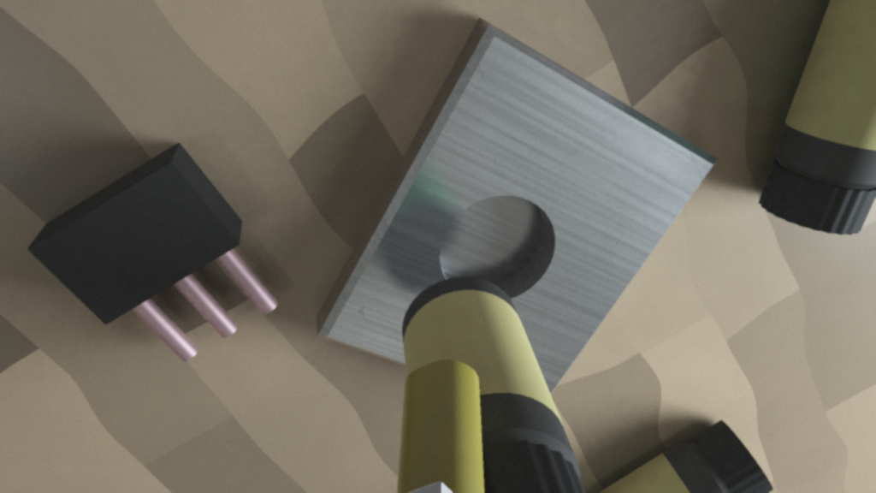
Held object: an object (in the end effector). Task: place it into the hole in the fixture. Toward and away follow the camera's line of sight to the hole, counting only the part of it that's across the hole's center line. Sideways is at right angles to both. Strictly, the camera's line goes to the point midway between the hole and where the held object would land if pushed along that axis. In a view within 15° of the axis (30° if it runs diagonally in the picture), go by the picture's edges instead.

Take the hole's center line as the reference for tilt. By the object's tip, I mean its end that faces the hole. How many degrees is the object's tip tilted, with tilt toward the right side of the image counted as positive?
5°
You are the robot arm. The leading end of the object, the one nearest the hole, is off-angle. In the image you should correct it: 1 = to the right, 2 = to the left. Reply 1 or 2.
2
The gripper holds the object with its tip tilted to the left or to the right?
The tip is tilted to the right.
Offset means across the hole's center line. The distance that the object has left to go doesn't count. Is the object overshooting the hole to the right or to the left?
left
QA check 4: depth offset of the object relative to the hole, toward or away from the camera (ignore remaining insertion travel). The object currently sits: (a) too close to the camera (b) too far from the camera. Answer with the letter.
b
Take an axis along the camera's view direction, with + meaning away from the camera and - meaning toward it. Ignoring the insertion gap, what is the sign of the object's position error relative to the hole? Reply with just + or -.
+
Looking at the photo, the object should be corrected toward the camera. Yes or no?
Yes
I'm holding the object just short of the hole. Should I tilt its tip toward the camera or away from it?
Toward the camera.
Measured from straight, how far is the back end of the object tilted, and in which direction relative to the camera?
2°, toward the camera
